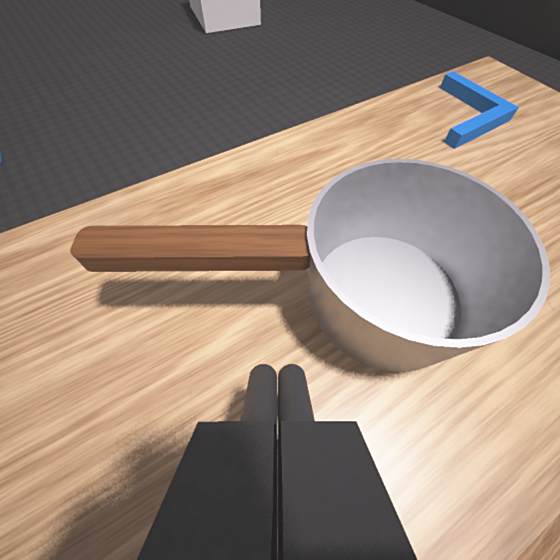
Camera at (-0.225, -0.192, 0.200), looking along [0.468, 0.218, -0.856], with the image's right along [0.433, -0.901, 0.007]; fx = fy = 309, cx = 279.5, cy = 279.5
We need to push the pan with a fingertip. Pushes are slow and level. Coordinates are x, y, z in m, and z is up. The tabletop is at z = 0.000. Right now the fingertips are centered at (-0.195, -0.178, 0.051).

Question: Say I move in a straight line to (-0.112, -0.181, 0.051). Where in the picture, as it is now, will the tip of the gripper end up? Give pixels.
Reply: (342, 254)

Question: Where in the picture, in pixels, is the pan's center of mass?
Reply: (385, 275)

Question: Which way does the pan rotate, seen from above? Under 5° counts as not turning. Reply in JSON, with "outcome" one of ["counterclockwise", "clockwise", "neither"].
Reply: {"outcome": "clockwise"}

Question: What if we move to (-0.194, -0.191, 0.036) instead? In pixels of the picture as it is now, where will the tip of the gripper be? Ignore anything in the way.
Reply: (301, 399)

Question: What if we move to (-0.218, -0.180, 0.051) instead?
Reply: (257, 433)

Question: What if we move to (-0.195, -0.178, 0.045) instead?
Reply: (277, 387)

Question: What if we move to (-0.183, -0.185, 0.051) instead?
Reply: (301, 366)

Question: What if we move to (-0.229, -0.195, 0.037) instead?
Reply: (278, 479)

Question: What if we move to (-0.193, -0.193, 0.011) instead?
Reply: (302, 407)

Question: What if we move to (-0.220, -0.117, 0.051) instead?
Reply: (137, 375)

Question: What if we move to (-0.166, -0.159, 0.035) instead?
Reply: (269, 327)
